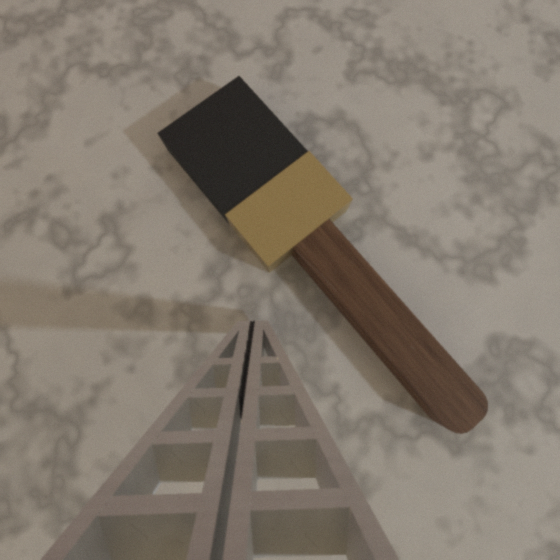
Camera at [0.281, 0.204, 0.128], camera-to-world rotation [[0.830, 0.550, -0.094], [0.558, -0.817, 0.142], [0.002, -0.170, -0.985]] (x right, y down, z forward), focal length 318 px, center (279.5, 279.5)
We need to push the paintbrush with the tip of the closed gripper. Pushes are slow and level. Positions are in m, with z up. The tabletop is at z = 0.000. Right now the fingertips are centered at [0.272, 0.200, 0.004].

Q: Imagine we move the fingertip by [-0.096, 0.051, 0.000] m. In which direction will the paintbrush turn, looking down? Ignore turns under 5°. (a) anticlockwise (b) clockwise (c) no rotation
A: c
